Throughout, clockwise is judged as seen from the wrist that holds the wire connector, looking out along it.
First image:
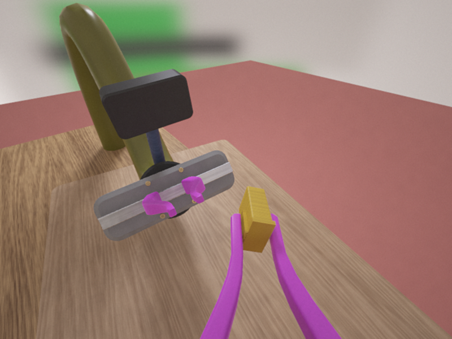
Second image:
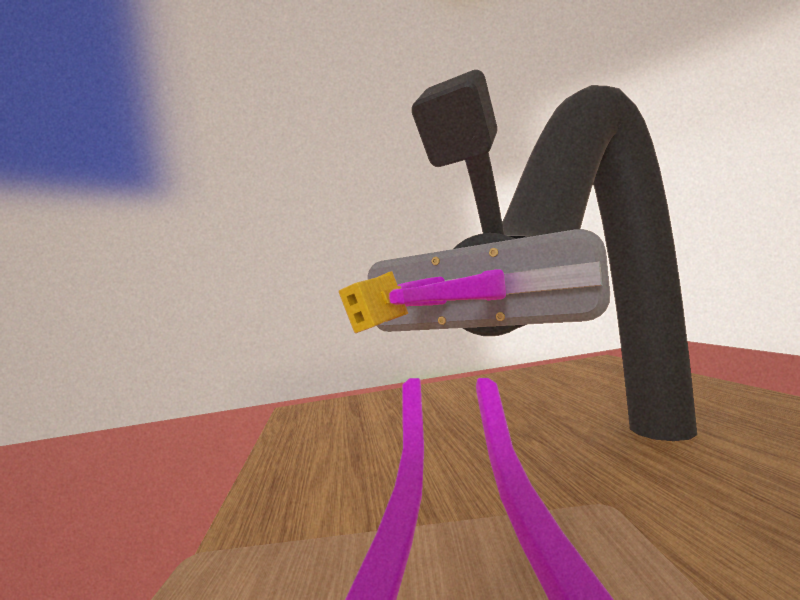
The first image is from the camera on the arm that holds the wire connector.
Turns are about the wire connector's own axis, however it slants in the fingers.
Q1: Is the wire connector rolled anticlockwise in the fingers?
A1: No
